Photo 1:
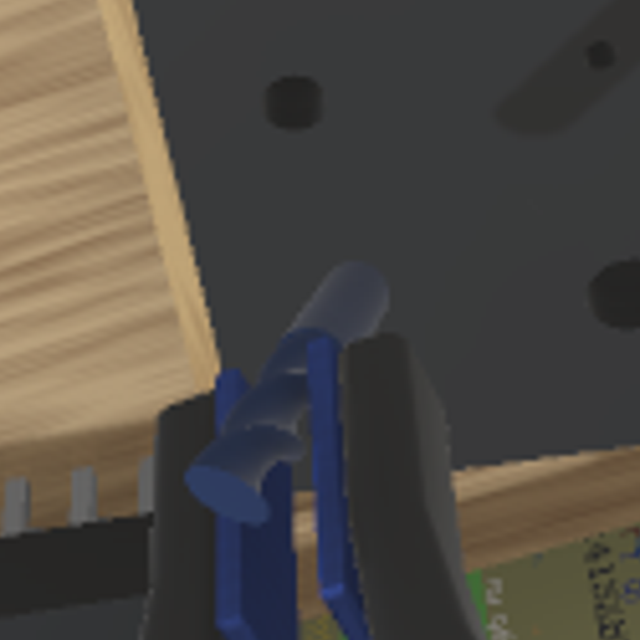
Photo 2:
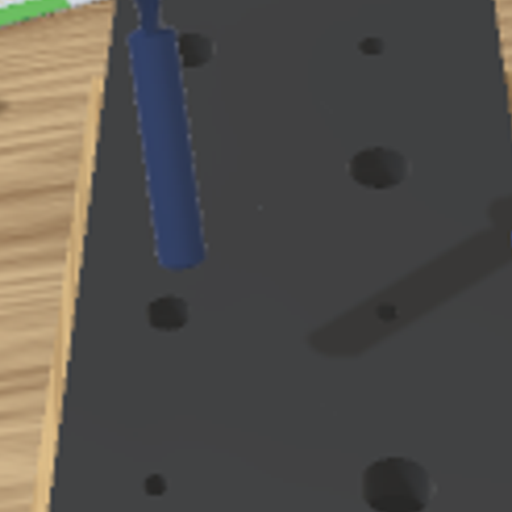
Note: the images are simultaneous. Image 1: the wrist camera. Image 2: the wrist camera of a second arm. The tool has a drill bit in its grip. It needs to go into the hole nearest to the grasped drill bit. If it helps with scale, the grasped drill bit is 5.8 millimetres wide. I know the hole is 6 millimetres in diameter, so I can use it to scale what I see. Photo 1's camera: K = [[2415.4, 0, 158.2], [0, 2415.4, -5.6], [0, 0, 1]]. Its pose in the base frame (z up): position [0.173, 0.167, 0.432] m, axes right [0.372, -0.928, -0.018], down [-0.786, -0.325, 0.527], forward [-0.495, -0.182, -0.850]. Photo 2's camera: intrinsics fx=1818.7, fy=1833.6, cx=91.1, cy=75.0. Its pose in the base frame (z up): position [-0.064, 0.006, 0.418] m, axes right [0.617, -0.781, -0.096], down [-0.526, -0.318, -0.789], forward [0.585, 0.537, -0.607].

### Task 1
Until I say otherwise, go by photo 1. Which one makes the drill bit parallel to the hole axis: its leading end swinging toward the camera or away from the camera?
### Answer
Toward
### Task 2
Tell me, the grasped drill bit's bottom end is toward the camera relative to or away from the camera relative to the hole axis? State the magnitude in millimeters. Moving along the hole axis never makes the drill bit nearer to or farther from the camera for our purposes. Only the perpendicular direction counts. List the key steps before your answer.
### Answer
Photo 1: leading end at (356, 293), hole at (294, 103)
Photo 2: leading end at (183, 264), hole at (168, 313)
Let g be the gap along the axis, d the offset away from photo 1's camera, and s the offset to the right in photo 1
s ≈ 4.3 mm
In photo 1 it looks 16.5 mm out along the axis: 0.57 g + 0.82 d - 0.01 s = 16.5
In photo 2 it looks 5.5 mm out along the axis: 0.71 g - 0.69 d - 0.16 s = 5.5
Solving: g = 16.9 mm, d = 8.4 mm
Answer: 8.4 mm away
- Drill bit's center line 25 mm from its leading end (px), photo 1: (315, 358)
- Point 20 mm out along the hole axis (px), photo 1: (301, 239)
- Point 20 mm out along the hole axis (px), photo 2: (157, 194)
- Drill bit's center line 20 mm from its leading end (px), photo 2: (160, 97)
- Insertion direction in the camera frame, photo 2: [0.10, 0.79, 0.61]
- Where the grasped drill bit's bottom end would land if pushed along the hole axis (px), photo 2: (192, 365)
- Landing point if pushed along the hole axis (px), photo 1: (347, 176)
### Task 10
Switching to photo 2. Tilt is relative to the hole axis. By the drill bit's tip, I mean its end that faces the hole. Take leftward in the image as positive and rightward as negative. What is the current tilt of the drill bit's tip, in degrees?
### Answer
-2°
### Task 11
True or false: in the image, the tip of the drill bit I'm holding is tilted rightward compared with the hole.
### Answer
True
